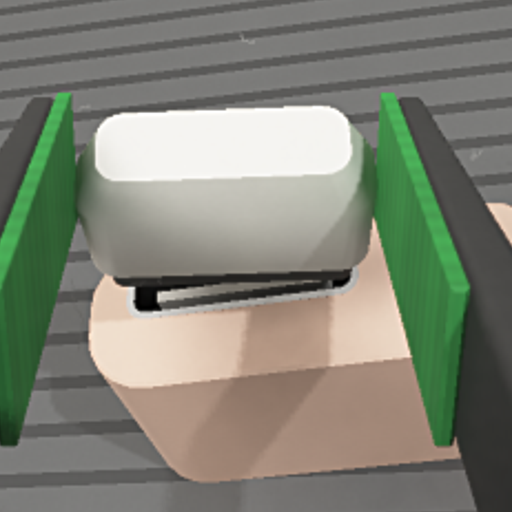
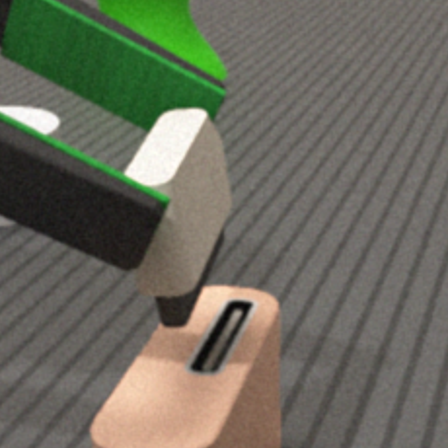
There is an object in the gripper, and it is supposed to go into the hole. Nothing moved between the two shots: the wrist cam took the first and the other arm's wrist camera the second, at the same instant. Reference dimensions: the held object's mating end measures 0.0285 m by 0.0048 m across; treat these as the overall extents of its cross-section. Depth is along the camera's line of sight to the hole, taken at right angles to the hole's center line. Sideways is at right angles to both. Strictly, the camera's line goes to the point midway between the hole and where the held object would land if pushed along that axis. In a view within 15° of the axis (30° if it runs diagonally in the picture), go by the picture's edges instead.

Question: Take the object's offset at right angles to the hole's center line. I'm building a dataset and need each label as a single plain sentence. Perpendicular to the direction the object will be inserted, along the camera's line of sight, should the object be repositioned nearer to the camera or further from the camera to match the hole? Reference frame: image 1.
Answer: It should be repositioned further from the camera.
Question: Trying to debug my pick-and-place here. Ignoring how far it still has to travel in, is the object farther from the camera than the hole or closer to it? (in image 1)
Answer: Closer
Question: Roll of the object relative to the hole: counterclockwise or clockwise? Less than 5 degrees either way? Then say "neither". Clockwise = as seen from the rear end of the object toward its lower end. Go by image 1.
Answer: neither
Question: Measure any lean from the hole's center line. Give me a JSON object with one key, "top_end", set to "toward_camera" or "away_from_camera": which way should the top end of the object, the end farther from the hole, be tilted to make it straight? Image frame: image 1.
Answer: {"top_end": "away_from_camera"}
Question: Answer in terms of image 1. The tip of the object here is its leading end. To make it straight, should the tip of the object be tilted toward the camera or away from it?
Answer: The tip should be tilted 8° toward the camera.
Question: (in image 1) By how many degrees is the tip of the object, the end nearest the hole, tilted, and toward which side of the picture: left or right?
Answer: 9° to the left
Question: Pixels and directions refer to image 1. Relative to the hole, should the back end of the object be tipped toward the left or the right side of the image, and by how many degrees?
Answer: Toward the left side, 9 degrees
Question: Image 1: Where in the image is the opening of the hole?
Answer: [240, 283]
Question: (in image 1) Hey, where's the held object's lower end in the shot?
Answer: [232, 266]
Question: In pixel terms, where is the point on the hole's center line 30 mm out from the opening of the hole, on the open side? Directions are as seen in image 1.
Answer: [179, 146]
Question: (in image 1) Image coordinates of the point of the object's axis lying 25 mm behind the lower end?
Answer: [223, 151]
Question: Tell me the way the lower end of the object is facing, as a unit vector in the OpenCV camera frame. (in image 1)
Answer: [0.04, 0.55, 0.83]
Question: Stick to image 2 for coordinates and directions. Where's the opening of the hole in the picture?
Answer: [223, 334]
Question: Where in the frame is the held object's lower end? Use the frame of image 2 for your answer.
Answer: [195, 279]
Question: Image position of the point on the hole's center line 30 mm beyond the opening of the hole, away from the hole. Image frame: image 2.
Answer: [216, 177]
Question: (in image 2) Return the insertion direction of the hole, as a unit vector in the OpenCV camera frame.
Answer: [0.02, 0.87, 0.50]
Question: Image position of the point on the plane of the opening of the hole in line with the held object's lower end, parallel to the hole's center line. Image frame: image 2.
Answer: [198, 335]
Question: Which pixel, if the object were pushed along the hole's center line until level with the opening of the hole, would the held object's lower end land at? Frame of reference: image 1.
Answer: [252, 311]
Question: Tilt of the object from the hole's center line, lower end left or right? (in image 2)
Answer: Right
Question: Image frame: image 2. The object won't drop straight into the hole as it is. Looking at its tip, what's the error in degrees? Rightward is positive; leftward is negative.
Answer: +7°
